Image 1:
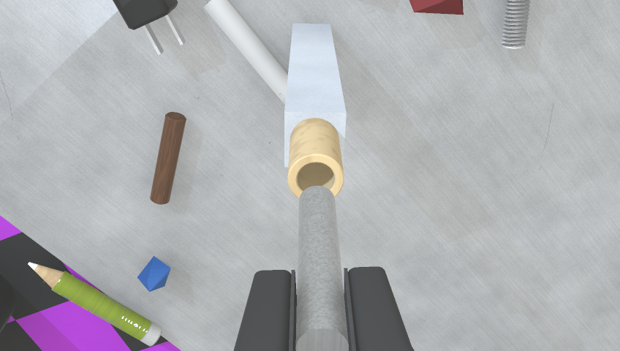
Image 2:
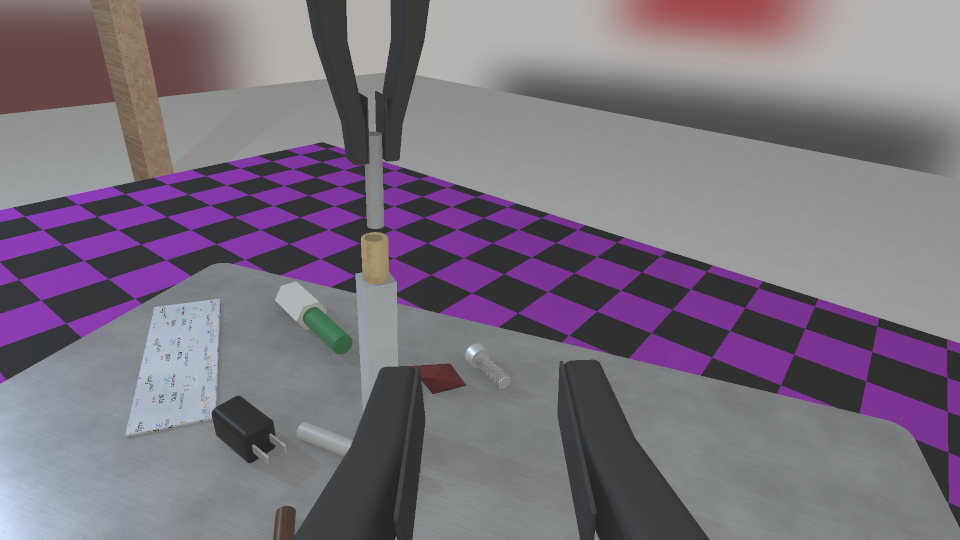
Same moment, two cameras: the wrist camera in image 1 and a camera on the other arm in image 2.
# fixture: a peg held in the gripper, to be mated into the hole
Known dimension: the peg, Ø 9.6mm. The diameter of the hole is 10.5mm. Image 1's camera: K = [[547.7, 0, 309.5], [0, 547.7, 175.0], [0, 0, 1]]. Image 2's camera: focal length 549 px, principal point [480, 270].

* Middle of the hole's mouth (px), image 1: [315, 179]
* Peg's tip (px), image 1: [317, 201]
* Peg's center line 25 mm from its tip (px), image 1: [319, 257]
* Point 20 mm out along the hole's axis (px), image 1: [317, 218]
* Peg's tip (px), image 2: [375, 225]
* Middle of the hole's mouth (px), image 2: [374, 237]
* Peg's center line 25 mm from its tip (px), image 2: [374, 183]
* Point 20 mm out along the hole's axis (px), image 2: [373, 205]
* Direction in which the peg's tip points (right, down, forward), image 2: [-0.06, 0.88, 0.47]
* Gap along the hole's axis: 8 mm
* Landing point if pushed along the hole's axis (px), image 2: [376, 238]
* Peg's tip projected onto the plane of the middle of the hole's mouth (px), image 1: [316, 186]
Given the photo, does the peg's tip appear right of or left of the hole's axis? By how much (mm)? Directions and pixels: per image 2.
Right, 1 mm
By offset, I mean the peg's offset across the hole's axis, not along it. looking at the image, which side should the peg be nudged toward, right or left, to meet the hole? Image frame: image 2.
left
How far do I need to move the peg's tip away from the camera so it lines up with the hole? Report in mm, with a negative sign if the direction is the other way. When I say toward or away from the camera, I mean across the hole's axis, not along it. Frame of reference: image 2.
2
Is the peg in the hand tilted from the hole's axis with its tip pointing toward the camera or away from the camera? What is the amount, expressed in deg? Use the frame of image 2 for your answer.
0°
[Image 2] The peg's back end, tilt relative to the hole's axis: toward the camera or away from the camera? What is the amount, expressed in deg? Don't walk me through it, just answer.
0°
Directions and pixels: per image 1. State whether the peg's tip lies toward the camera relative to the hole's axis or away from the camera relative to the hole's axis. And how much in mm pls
Away, 2 mm
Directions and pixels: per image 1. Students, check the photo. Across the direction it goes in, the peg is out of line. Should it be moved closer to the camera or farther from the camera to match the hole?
Closer
